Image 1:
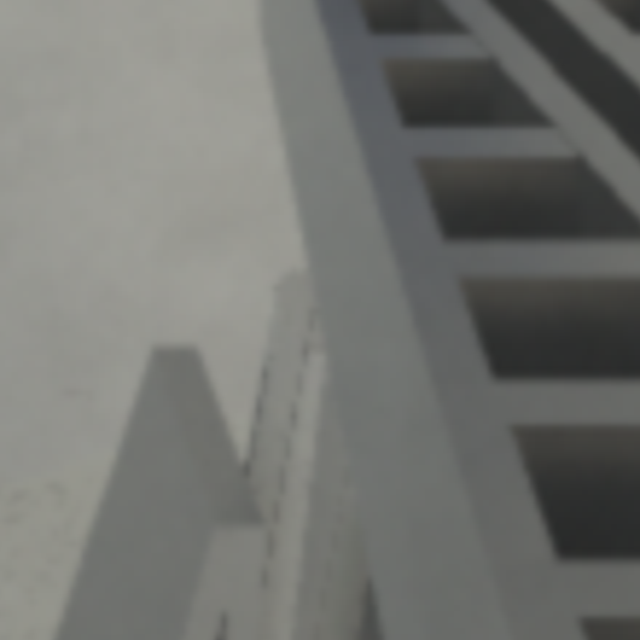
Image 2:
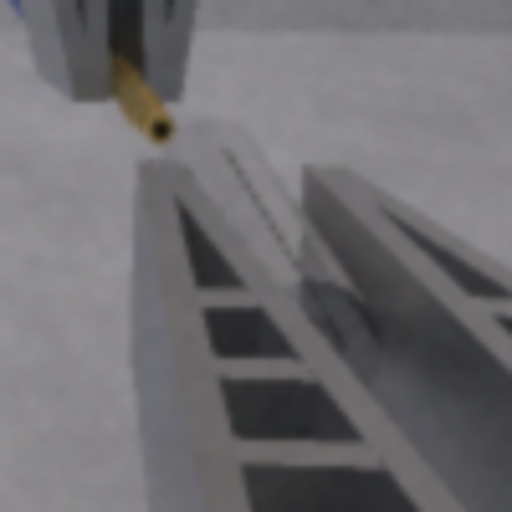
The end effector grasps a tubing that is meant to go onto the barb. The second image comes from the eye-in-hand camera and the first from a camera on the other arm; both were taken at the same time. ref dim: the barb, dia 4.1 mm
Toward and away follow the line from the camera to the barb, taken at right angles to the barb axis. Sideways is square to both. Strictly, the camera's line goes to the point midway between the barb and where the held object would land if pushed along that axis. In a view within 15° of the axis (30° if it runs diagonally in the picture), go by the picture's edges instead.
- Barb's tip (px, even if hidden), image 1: (334, 170)
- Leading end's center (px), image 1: (344, 314)
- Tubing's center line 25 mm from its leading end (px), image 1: (292, 594)
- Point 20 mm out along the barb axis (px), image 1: (320, 401)
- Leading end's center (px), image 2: (212, 170)
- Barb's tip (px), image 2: (160, 129)
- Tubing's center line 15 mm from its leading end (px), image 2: (254, 243)
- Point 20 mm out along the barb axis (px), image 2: (233, 218)
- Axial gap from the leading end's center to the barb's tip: 11.7 mm
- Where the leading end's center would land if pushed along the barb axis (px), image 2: (171, 122)
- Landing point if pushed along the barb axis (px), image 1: (352, 177)
